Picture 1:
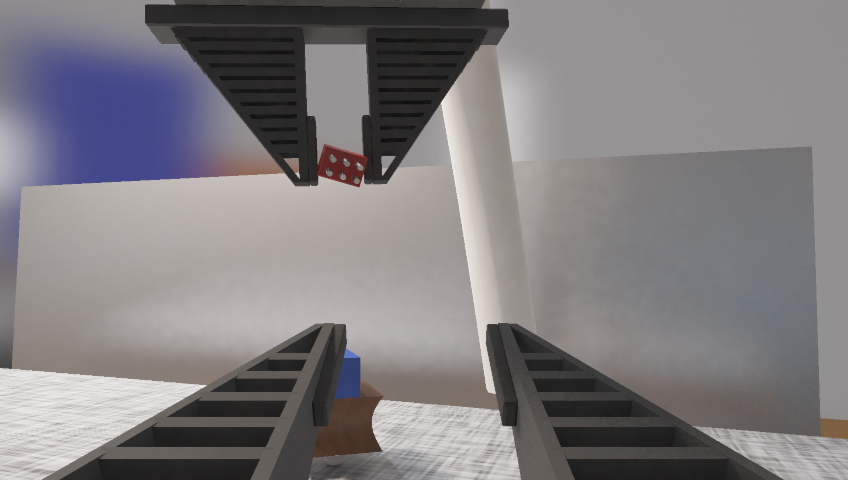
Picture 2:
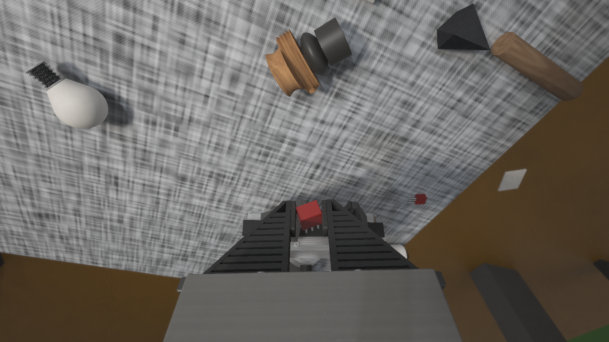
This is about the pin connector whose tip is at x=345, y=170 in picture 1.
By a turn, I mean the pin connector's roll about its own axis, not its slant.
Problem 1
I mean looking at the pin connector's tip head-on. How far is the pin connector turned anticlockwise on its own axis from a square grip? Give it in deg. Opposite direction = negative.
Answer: -18
